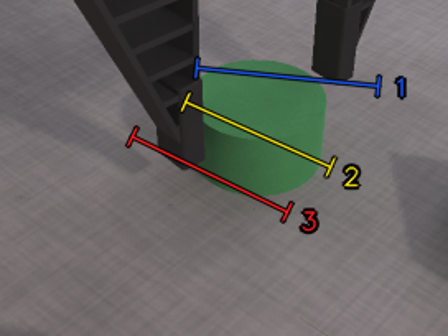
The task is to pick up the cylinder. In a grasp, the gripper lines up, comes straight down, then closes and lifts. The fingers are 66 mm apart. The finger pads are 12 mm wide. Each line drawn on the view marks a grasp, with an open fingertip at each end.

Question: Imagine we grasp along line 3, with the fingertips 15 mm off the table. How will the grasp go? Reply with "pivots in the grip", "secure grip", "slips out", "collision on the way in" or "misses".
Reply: misses
